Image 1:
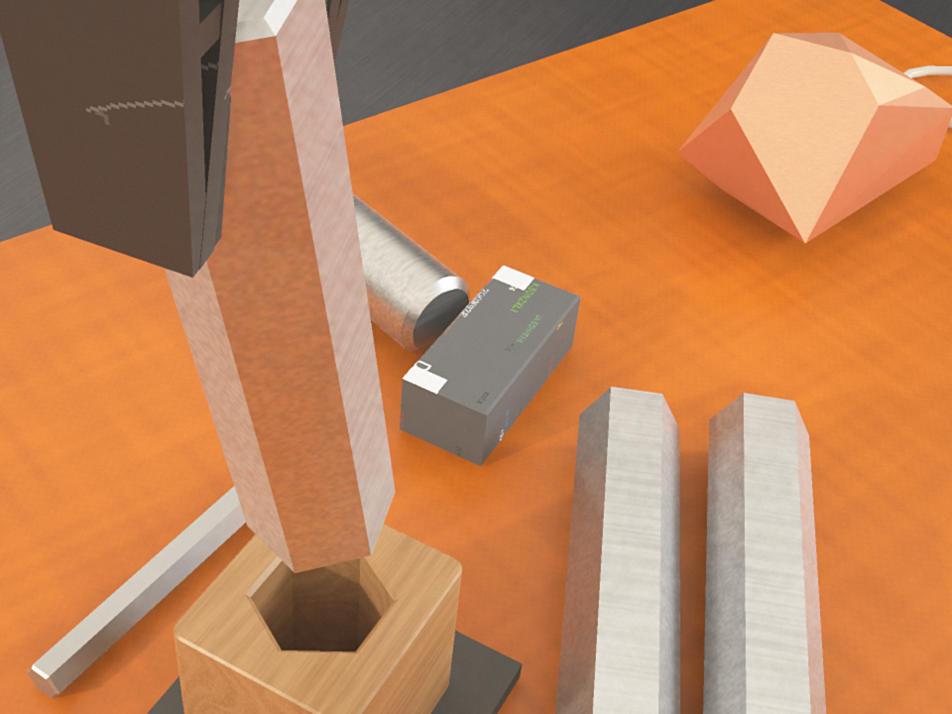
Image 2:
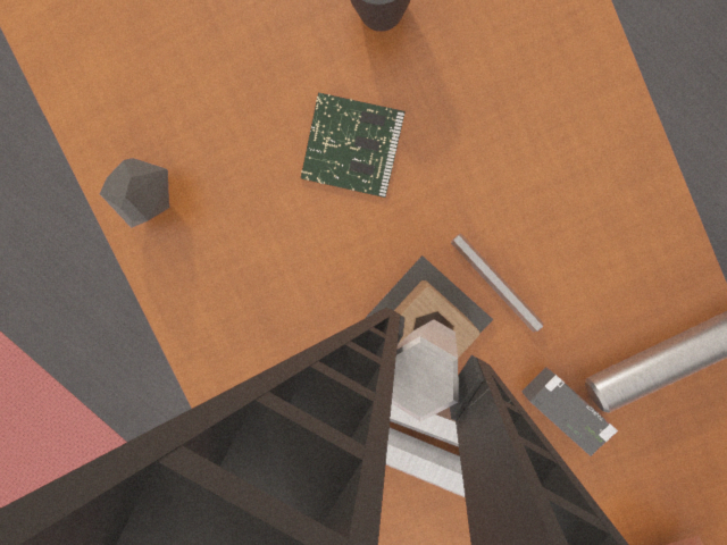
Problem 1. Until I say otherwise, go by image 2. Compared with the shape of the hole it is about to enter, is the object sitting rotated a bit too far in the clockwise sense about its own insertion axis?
No
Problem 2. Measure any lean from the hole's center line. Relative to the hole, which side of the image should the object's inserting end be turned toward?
Left
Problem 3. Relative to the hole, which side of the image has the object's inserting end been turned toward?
Right
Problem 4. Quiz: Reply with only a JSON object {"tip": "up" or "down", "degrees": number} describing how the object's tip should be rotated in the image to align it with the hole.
{"tip": "up", "degrees": 8}
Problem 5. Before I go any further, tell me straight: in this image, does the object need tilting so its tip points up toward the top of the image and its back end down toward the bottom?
Yes
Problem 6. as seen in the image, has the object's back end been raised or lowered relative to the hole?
it's been raised.
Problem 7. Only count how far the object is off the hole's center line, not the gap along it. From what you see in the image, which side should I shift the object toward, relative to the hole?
The right
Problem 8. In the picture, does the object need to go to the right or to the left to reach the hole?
It needs to go to the right.
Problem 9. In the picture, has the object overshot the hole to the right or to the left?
It has overshot to the left.
